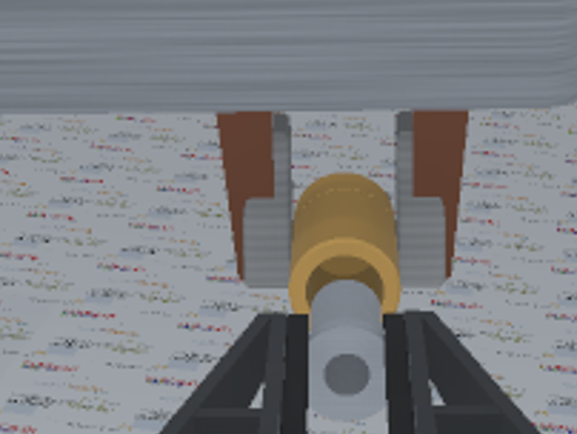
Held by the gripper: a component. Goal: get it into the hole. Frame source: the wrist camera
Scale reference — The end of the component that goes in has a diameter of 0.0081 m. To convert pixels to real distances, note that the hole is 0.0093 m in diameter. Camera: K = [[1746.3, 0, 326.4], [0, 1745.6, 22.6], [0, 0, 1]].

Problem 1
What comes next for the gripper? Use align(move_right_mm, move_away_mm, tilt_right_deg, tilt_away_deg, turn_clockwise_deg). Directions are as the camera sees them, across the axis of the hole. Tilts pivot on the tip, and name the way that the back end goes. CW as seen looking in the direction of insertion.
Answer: align(-0.1, -0.2, 0, 0, 0)
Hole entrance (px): (344,292)
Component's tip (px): (345,312)
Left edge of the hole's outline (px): (305,292)
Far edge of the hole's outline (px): (345,328)
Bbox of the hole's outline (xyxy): [305, 255, 383, 328]
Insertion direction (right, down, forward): [0.01, -0.25, 0.97]
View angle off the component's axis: 24°
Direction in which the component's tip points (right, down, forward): [0.00, -0.25, 0.97]
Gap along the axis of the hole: 6 mm
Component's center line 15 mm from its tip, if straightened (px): (346,369)
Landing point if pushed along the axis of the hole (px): (345,293)
